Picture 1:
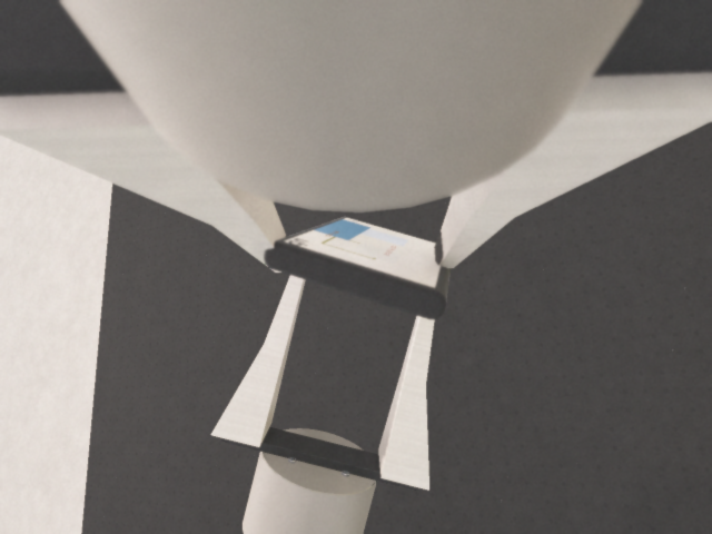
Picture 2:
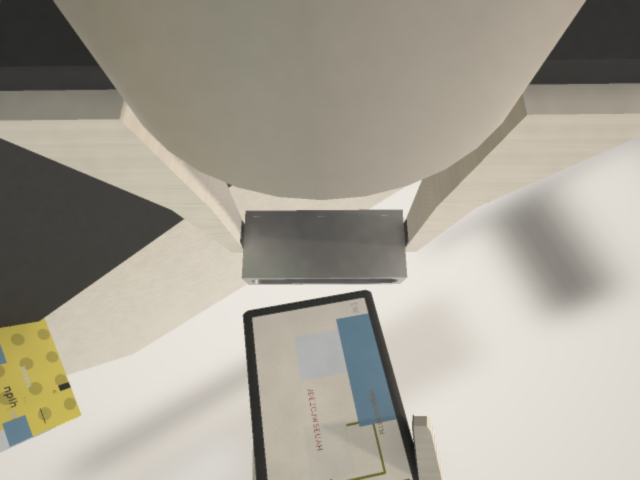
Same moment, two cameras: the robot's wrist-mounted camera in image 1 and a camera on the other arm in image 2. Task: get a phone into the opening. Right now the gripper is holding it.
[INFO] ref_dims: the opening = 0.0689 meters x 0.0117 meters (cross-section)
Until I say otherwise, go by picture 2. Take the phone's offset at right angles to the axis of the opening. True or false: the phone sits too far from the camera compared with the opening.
True

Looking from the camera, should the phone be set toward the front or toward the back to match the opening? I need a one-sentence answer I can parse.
It should be set toward the front.

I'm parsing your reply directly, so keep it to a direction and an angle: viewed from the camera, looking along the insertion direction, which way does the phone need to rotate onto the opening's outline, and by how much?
counterclockwise 2°

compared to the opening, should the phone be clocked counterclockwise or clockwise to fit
counterclockwise

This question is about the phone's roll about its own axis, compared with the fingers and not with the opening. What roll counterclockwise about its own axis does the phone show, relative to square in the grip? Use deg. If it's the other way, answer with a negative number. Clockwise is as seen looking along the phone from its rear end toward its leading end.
-16

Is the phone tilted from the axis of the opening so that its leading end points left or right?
left

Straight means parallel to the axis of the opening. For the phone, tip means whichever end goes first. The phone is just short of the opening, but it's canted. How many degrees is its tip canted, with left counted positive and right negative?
+10°

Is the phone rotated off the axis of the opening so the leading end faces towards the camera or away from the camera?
away
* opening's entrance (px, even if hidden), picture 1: (369,273)
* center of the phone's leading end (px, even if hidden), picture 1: (394,239)
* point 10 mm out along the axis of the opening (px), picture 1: (369,273)
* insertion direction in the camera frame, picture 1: [-0.01, 0.01, 1.00]
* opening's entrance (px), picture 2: (324,281)
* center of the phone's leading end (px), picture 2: (307,302)
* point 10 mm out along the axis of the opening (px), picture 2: (324,302)
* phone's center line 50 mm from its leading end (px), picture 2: (325,403)
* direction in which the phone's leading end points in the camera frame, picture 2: [-0.18, -0.83, 0.53]
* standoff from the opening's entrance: 7.1 mm
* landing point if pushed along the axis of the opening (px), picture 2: (307,289)
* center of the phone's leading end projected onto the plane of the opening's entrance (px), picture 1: (392,240)
